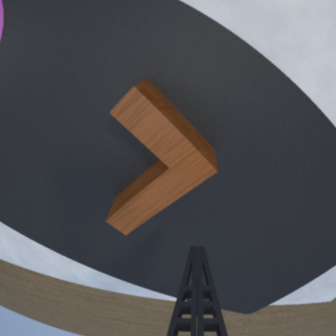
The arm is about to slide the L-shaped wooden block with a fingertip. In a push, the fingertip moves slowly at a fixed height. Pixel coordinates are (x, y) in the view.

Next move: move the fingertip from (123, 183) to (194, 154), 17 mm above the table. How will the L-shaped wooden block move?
It slides along with almost no turn.
